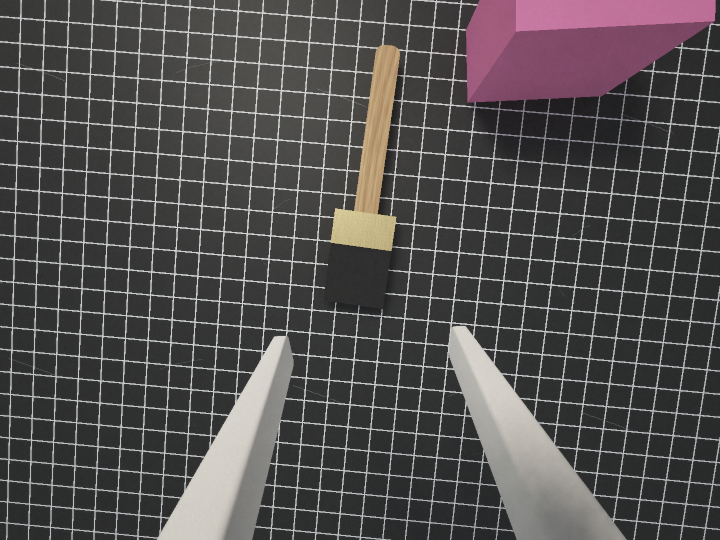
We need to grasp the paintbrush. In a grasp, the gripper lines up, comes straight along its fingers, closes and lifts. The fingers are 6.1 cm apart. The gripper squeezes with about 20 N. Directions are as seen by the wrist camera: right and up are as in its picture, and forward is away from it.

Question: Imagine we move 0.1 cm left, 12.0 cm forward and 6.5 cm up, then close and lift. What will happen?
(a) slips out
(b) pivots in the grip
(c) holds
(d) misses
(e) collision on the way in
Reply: c

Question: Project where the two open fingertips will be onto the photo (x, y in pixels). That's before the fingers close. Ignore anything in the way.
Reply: (323, 226) and (402, 221)

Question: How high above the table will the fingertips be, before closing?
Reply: 0.8 cm
